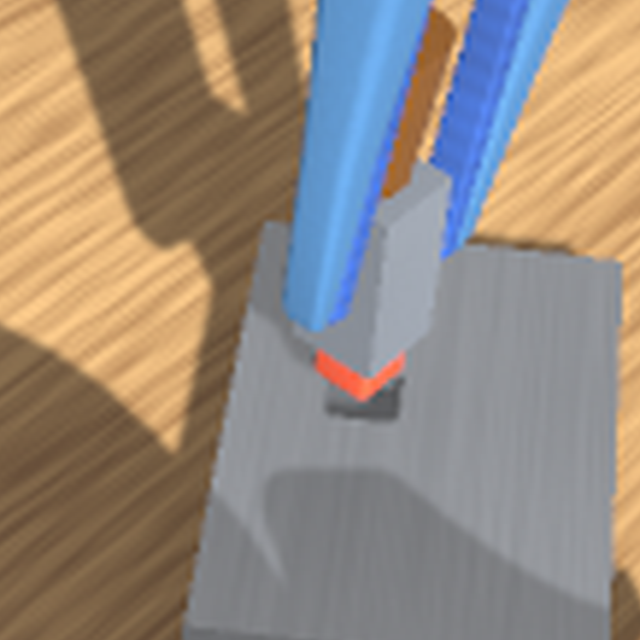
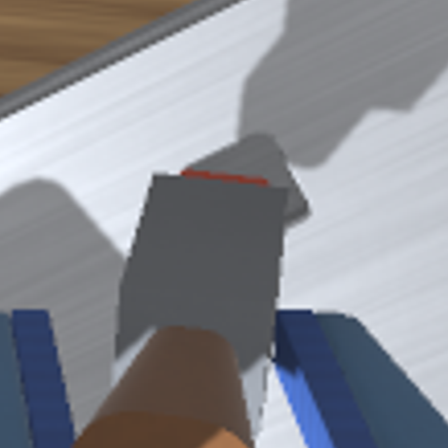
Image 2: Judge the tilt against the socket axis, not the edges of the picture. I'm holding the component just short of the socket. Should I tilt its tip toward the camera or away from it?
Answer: Away from the camera.

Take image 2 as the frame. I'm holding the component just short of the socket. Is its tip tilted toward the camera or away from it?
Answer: Toward the camera.

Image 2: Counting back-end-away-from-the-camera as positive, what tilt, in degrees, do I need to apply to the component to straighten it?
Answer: -2 degrees

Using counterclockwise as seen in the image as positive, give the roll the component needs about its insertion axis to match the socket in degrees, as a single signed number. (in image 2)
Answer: 33

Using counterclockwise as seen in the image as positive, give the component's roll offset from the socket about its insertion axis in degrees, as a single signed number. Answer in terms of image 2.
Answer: -33

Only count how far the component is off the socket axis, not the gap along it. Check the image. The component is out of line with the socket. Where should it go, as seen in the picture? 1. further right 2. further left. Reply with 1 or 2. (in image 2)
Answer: 1
